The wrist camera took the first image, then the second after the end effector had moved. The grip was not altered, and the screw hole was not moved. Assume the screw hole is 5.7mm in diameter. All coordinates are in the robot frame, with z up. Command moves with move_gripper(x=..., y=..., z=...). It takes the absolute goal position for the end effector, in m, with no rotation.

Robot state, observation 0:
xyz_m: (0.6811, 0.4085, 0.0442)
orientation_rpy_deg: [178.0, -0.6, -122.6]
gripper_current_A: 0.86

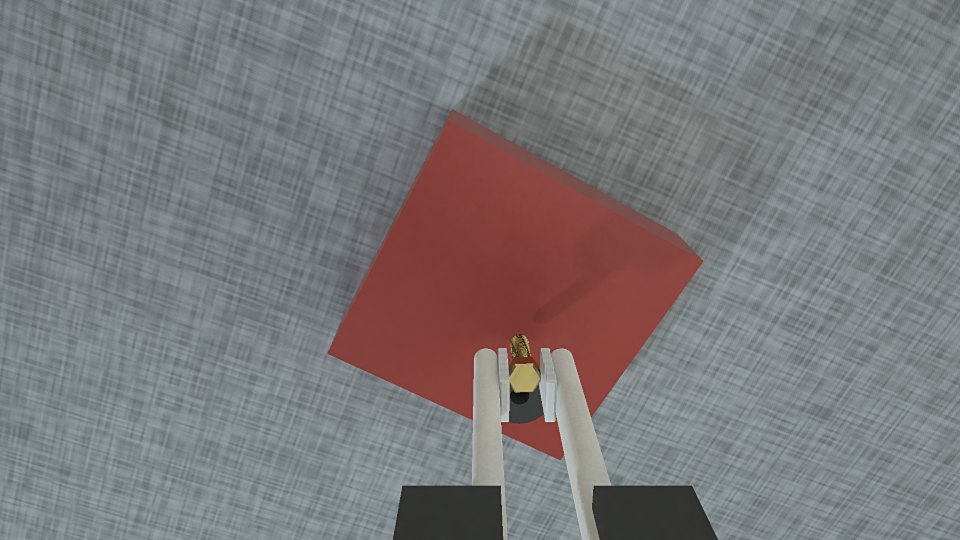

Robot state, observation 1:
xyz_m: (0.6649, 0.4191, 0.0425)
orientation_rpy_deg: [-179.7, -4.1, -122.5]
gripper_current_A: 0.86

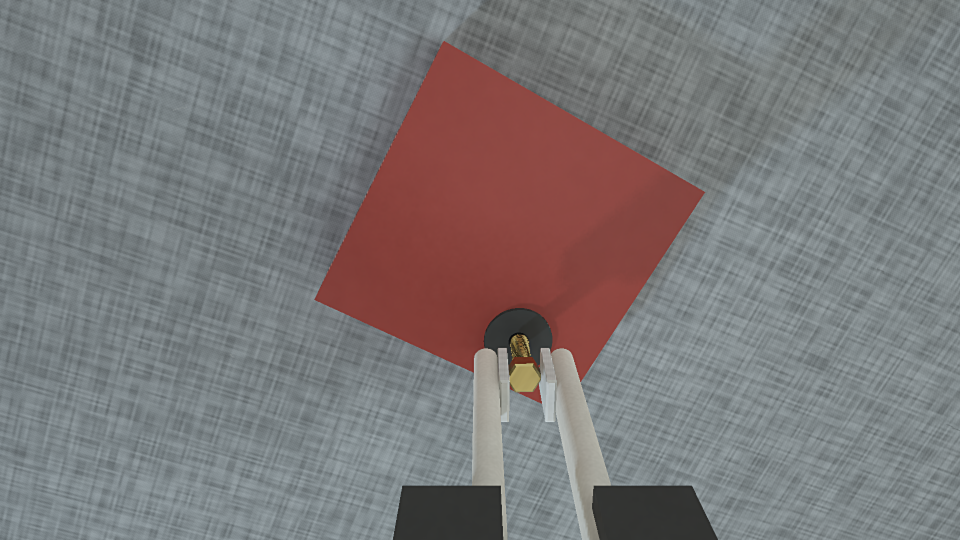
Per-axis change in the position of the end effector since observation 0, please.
(-0.0162, 0.0106, -0.0017)

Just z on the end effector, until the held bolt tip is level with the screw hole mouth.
move_gripper(x=0.6649, y=0.4191, z=0.0407)

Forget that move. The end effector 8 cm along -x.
move_gripper(x=0.5849, y=0.4191, z=0.0425)
